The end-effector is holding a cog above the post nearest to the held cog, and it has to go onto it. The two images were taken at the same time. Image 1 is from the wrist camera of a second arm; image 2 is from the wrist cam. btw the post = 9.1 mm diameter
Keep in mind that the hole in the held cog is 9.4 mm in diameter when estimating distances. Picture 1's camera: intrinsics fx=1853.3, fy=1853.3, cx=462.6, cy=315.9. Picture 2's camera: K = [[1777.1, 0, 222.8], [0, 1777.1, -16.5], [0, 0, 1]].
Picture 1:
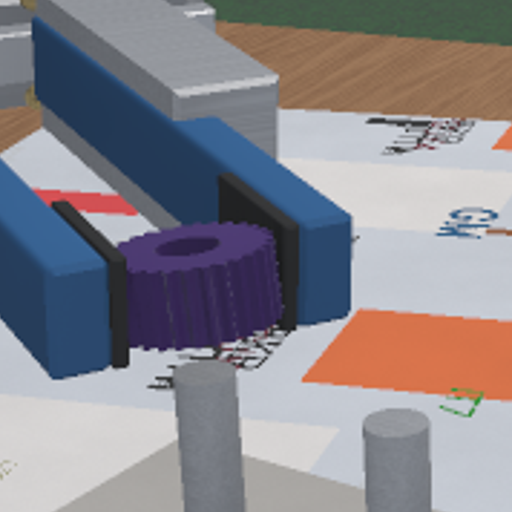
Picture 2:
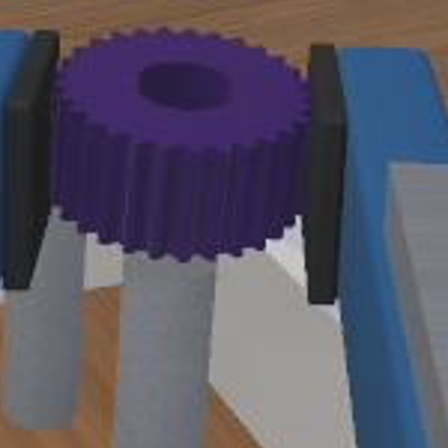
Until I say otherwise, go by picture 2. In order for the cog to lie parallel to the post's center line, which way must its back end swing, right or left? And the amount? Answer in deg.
Left, 1.7 deg

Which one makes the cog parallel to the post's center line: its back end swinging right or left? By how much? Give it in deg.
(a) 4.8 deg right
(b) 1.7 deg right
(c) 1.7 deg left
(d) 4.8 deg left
c

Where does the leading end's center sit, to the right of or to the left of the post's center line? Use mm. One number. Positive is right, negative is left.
0

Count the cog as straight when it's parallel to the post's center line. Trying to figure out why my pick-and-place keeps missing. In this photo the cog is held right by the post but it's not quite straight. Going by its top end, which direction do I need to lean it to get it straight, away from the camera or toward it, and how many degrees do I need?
Away from the camera, 5.4°

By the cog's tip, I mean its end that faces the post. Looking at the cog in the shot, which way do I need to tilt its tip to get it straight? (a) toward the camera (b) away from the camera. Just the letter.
a
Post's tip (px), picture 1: (204, 372)
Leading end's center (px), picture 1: (198, 321)
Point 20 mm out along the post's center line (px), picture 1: (194, 241)
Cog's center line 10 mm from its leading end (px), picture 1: (188, 255)
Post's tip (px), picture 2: (170, 258)
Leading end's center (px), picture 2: (174, 190)
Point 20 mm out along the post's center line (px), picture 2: (183, 66)
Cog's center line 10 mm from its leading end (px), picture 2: (184, 97)
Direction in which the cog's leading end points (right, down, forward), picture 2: [-0.10, 0.91, 0.41]
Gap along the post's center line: 8 mm
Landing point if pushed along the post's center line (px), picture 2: (169, 261)
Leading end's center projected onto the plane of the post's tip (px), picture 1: (202, 370)
